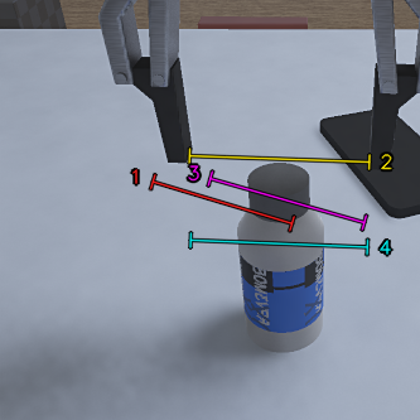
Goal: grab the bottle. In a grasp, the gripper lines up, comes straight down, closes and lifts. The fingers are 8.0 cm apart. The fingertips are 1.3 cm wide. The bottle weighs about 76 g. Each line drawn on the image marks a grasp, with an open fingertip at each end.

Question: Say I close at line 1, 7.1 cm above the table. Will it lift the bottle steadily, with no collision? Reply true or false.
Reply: false
